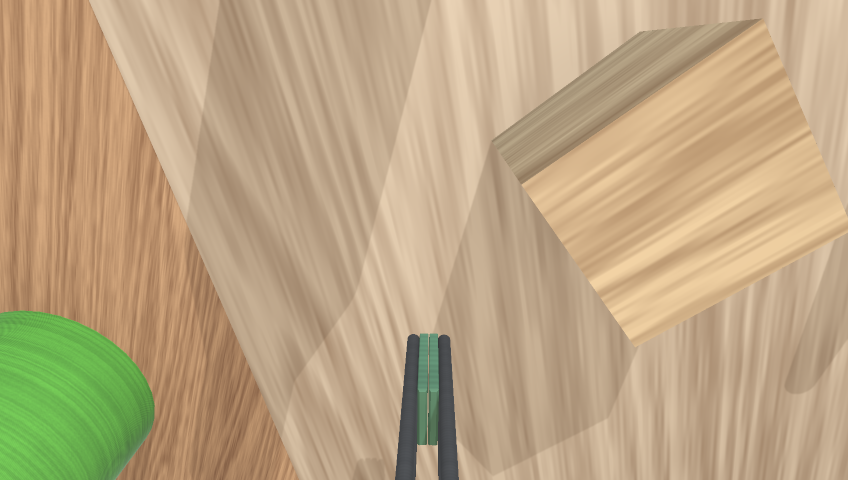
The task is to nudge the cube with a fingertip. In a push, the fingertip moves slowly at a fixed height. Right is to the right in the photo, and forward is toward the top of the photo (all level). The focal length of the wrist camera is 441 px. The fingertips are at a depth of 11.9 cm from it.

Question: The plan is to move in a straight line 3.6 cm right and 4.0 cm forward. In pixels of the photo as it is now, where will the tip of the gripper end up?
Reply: (584, 221)

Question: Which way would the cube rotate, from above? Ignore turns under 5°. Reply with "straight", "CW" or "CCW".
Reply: CW
